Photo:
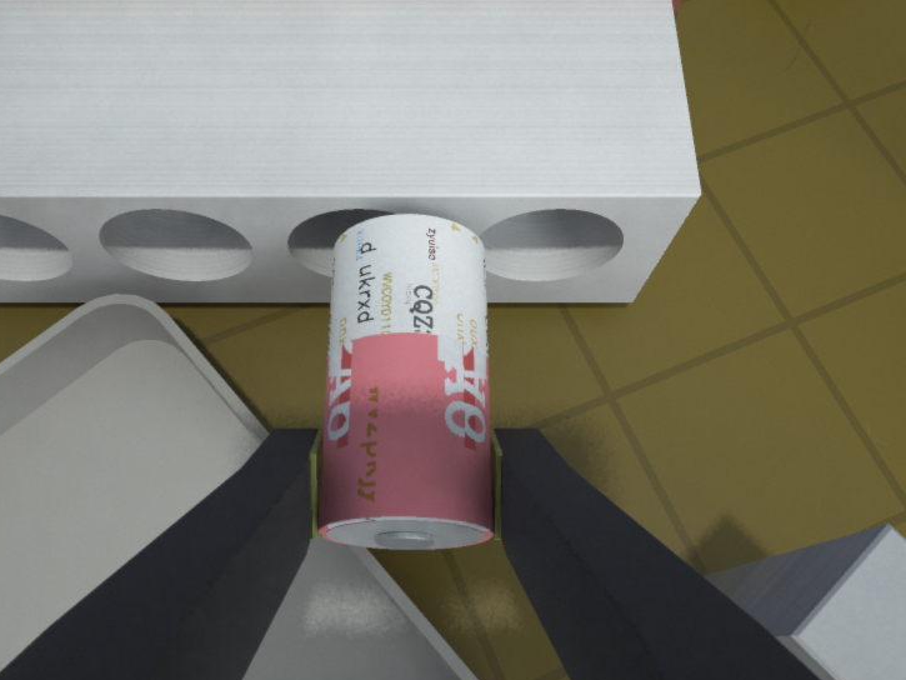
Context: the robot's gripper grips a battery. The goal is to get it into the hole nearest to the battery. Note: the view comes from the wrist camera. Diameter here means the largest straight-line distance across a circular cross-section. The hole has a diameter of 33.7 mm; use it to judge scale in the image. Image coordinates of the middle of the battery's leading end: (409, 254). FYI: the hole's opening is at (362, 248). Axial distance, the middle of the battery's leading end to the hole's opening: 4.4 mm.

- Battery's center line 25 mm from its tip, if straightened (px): (409, 361)
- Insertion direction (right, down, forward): [0.00, -0.93, 0.36]
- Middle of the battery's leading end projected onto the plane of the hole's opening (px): (409, 236)
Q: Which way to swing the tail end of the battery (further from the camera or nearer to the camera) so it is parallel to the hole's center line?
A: Further
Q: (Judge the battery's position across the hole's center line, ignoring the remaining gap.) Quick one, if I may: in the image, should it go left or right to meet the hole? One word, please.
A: left
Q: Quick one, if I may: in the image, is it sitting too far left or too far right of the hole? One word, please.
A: right
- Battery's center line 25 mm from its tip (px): (407, 360)
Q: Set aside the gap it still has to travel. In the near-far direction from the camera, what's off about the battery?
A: It's too near the camera.
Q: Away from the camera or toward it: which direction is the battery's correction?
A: Away from the camera.
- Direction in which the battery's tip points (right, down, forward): [0.01, -0.92, 0.39]
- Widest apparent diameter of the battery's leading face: 151 px
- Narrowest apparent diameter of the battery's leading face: 76 px
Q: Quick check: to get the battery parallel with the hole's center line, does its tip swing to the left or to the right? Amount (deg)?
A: 0.9° left
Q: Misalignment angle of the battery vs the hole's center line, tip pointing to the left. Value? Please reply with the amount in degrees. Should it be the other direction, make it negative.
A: -0.9
